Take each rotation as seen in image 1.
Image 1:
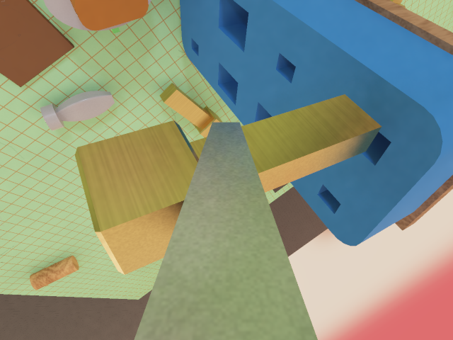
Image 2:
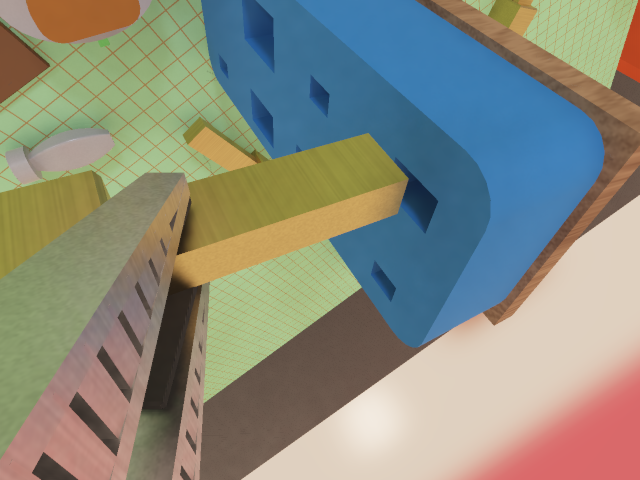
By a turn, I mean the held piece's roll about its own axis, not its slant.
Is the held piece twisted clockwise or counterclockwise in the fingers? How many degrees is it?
clockwise, 8 degrees

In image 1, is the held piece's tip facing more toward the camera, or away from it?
away

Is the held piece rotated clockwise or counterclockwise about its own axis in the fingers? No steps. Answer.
clockwise
